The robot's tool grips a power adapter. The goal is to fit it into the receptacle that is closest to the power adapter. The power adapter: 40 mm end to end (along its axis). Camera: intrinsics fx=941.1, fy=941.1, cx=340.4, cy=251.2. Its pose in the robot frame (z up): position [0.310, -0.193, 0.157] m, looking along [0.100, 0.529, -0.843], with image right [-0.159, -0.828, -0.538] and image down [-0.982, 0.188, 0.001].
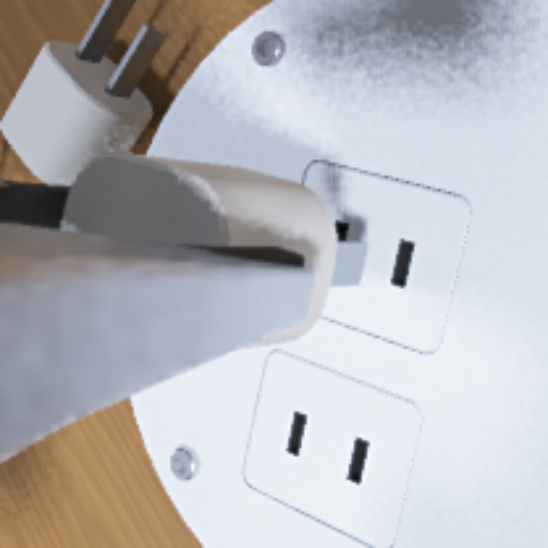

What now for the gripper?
It's lined up and straight, so slide it straight in.
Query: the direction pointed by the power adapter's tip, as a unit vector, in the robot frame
[0.00, 0.00, -1.00]
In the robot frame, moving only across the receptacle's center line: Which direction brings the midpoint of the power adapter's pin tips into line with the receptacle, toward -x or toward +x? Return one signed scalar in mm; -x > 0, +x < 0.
0
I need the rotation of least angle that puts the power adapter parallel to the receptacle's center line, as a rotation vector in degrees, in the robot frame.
[0, 0, 0]
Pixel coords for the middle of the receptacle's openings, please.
(369, 253)
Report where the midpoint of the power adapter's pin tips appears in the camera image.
(327, 253)
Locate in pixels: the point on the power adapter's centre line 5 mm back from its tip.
(308, 253)
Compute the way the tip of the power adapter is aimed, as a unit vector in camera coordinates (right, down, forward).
[0.54, 0.00, 0.84]
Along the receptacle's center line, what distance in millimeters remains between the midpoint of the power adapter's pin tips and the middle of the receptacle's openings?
13 mm
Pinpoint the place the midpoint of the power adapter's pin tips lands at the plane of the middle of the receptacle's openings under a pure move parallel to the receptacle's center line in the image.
(370, 252)
